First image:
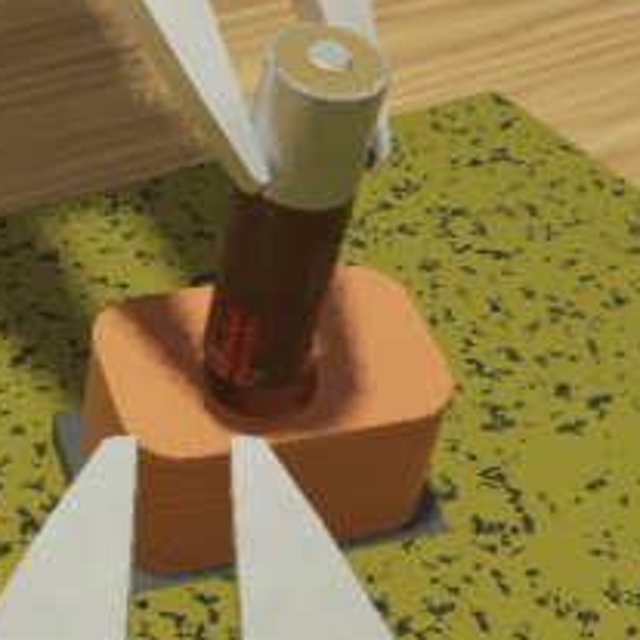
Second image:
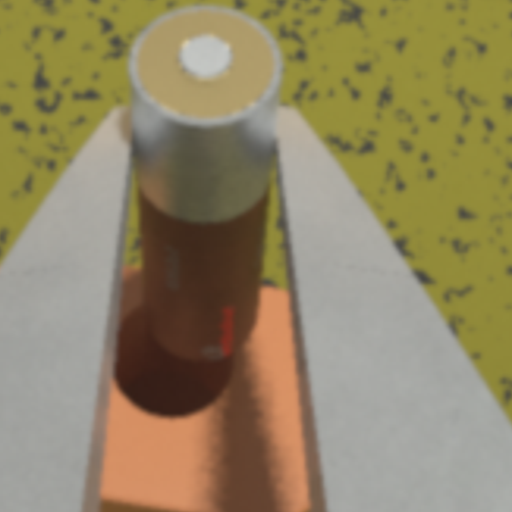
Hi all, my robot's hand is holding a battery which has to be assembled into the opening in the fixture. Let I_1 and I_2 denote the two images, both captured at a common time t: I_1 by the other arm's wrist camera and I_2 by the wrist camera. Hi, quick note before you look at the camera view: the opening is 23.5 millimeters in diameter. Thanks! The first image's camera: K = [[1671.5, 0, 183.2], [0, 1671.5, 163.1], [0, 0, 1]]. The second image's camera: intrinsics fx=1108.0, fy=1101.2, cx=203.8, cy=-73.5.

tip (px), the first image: (255, 349)
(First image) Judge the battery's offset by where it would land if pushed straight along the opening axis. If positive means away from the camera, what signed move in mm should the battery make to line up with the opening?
+5.8 mm
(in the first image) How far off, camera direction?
5.8 mm too close to the camera.
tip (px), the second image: (201, 305)
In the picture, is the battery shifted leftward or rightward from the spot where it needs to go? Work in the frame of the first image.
It's shifted leftward.
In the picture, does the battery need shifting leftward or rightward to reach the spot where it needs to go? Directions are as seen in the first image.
It needs shifting rightward.
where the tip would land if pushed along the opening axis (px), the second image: (198, 337)
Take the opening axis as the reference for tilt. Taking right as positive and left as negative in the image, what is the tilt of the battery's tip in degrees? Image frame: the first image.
-2°
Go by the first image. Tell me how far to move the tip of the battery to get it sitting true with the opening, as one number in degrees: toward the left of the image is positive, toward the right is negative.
-2°
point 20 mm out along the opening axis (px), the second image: (175, 305)
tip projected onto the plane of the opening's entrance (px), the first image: (246, 394)
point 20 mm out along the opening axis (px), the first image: (274, 304)
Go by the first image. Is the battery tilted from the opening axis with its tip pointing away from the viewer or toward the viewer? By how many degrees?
1° toward
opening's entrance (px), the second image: (172, 355)
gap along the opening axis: 12.8 mm
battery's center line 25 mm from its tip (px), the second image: (202, 233)
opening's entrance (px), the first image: (260, 374)
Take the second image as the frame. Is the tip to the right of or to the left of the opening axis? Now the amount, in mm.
4.6 mm right
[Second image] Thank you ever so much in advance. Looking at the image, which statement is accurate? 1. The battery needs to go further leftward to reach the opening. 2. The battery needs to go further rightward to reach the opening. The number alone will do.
1
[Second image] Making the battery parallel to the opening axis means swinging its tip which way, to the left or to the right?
left
